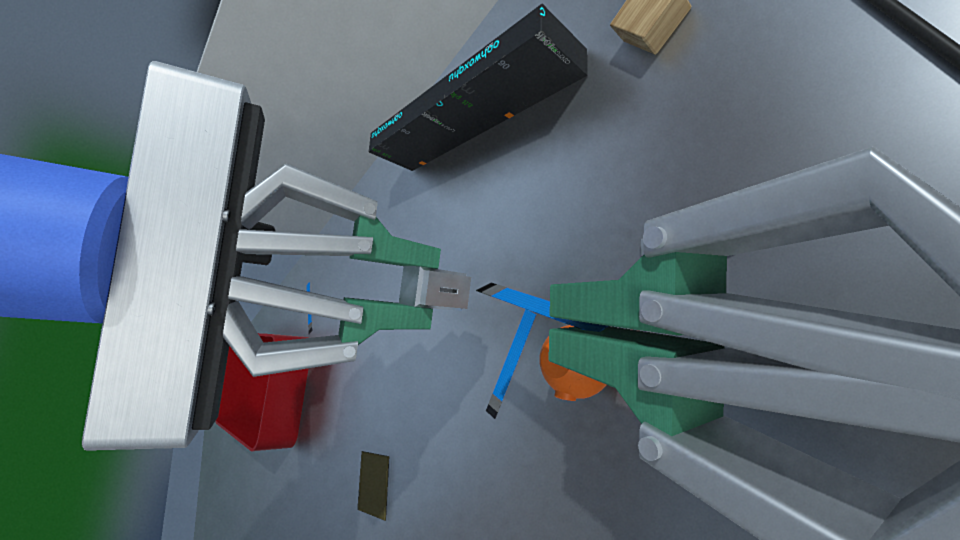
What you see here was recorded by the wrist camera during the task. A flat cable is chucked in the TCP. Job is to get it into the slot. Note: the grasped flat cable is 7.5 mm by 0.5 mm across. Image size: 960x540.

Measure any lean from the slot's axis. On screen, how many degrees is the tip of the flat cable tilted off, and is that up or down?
8°, up
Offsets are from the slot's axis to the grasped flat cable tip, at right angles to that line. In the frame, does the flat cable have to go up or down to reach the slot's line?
It has to go down in the frame.
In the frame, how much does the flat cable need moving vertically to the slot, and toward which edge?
3.1 mm, toward the bottom edge
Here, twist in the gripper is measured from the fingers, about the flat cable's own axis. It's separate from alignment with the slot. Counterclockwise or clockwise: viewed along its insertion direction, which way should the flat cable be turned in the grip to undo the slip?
It should be turned clockwise in the grip.
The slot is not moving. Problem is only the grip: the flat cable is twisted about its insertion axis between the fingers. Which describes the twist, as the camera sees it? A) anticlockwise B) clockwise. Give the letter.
A
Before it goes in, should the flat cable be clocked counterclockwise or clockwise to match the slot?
clockwise
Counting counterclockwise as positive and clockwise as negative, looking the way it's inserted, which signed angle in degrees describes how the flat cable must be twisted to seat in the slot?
-30°
